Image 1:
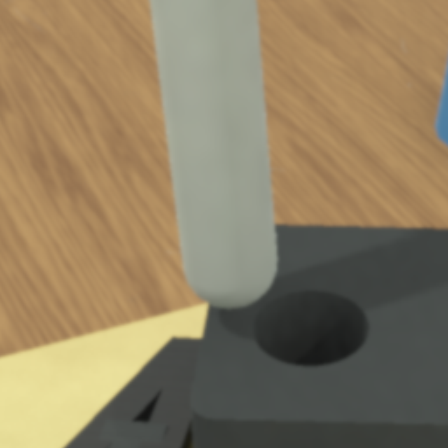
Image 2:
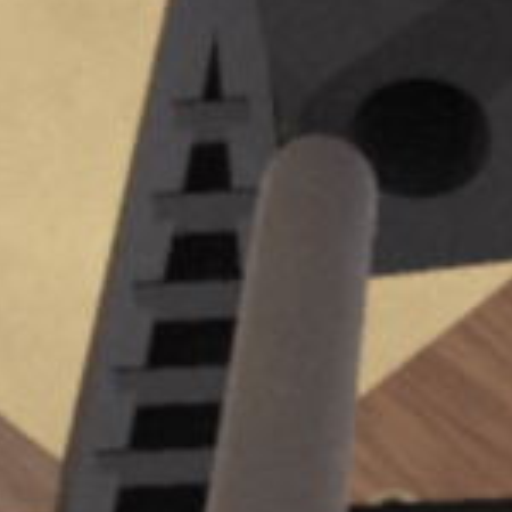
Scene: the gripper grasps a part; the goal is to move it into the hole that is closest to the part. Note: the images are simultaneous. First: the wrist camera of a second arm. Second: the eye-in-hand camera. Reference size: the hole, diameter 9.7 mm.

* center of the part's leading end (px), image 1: (234, 297)
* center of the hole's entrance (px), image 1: (311, 327)
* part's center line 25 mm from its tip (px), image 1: (206, 24)
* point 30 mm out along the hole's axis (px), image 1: (309, 0)
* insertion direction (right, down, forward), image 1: [-0.03, 0.86, 0.52]
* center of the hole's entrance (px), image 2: (419, 139)
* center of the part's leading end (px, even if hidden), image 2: (322, 162)
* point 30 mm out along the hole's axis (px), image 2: (425, 422)
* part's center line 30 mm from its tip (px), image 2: (285, 448)
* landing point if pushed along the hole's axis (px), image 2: (323, 143)
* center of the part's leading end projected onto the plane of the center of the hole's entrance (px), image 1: (235, 320)
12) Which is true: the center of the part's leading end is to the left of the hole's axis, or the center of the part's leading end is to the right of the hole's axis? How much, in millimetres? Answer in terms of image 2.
left, 6.4 mm
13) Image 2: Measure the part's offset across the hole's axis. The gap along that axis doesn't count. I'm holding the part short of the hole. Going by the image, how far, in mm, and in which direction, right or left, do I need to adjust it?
6.4 mm, right
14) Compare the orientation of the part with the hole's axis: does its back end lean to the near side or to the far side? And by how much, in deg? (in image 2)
near side, 0.4 degrees
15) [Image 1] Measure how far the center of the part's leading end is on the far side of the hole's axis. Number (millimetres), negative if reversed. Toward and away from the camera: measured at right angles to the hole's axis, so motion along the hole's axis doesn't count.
+1.3
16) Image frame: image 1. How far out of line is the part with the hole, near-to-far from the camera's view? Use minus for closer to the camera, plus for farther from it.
+1.3 mm
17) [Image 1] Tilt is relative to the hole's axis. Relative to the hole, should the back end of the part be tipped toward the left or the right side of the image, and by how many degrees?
Toward the right side, 2.7 degrees
